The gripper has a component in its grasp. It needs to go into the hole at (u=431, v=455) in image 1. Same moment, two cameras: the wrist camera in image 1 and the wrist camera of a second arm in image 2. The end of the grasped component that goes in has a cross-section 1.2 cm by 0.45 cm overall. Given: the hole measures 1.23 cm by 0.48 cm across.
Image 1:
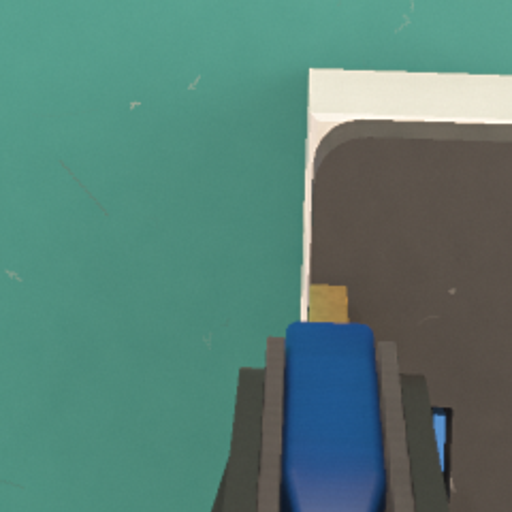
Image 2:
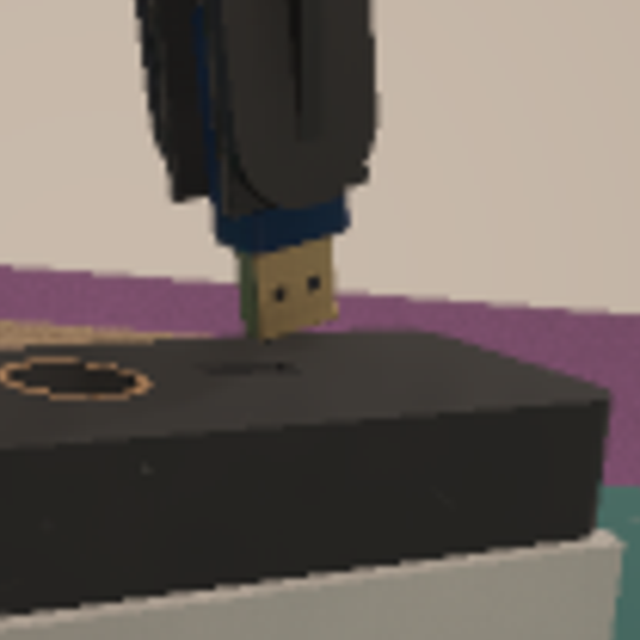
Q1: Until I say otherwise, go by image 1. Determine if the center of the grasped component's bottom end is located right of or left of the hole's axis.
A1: left
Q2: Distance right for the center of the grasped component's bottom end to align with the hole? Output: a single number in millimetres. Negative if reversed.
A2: +10.3
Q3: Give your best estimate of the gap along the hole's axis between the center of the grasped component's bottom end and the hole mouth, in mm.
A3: 1.4 mm
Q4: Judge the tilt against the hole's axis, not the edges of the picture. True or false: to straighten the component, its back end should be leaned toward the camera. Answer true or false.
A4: true
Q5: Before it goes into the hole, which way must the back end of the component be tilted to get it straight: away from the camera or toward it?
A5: The back end must be tilted 12° toward the camera.
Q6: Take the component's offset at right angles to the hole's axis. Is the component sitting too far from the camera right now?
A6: No
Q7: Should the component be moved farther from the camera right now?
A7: Yes
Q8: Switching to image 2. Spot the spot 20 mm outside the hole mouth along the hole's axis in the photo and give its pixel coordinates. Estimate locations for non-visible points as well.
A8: (262, 198)
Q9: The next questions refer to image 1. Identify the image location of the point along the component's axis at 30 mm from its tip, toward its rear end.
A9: (329, 473)
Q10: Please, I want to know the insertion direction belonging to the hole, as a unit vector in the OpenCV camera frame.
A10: [0.03, -0.05, 1.00]
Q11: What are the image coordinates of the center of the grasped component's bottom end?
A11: (326, 328)
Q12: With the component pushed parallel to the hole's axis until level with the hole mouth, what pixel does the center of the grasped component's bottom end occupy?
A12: (326, 325)
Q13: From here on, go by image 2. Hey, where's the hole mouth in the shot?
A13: (247, 368)
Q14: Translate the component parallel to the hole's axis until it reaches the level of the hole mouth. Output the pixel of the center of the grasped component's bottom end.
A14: (289, 337)
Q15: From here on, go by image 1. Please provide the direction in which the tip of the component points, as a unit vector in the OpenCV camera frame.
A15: [0.03, -0.27, 0.96]
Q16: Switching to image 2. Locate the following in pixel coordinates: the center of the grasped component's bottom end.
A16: (290, 327)
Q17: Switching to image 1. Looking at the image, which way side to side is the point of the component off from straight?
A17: Right
